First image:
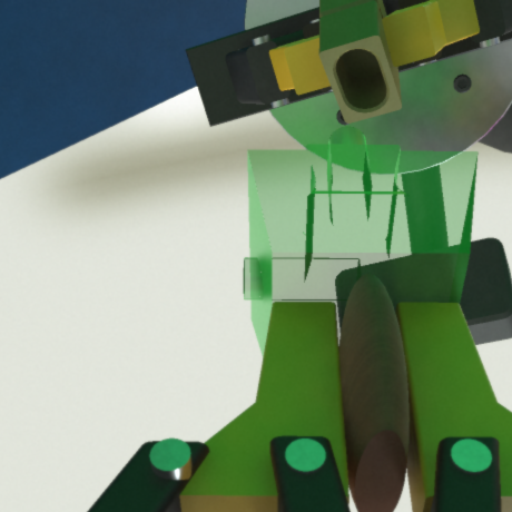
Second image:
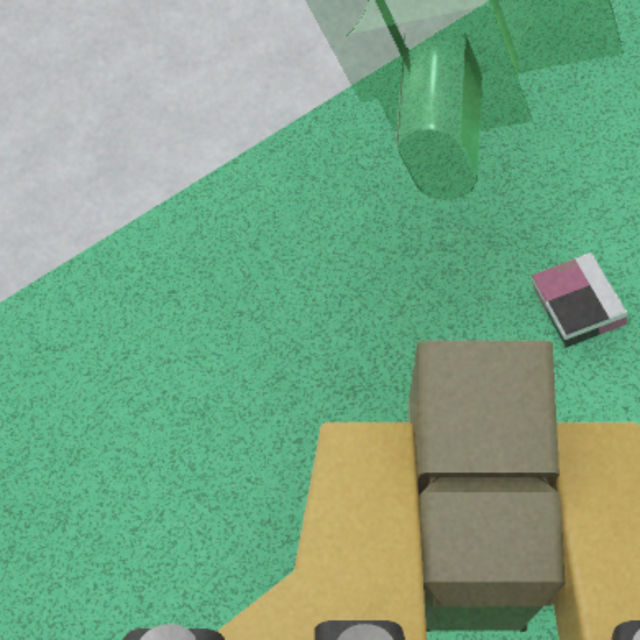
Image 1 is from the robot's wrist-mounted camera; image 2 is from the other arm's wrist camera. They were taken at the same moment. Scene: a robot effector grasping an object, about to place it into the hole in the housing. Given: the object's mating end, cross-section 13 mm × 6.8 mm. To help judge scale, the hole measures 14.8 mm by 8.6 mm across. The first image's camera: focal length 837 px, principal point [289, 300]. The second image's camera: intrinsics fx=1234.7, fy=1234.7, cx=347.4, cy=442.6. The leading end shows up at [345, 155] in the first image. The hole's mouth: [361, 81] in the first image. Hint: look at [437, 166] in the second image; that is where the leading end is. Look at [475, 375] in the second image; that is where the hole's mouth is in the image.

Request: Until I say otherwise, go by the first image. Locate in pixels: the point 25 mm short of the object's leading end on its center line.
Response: [354, 240]
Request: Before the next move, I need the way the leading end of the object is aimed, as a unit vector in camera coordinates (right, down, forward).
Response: [-0.01, -0.67, 0.74]
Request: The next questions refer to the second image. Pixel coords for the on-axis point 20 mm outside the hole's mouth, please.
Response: [469, 192]
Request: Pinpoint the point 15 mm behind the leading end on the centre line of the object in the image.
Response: [443, 54]
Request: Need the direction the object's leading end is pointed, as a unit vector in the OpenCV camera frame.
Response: [-0.08, 0.91, -0.40]
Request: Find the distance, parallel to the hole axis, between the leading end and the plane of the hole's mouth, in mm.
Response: 24.3 mm
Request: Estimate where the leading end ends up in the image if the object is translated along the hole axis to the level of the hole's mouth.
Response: [442, 383]
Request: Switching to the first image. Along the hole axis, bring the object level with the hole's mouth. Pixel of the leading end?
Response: [343, 76]
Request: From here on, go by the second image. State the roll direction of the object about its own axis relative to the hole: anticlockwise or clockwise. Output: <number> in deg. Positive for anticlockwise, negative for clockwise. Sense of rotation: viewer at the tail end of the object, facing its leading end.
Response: -21
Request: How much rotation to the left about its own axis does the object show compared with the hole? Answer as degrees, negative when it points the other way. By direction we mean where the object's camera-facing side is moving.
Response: 21
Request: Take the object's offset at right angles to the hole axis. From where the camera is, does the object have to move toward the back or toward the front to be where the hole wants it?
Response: front
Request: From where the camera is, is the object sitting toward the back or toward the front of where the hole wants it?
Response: back
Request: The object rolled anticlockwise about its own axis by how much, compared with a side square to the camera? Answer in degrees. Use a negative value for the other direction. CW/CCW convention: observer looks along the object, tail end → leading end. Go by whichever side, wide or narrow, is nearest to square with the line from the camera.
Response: -19
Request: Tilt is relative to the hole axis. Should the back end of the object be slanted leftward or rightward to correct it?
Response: It should be slanted leftward.
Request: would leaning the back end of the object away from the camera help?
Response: no
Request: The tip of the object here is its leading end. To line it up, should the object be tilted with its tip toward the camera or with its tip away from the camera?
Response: Tilt it 7° with its tip away from the camera.
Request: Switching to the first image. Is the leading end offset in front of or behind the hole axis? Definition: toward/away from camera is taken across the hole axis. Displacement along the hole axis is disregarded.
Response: In front
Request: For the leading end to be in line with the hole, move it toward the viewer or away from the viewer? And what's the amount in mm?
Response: 1.4 mm away
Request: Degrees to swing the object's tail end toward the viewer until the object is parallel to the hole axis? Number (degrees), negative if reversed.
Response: -8
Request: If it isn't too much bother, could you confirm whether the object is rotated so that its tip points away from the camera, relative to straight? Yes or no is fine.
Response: Yes
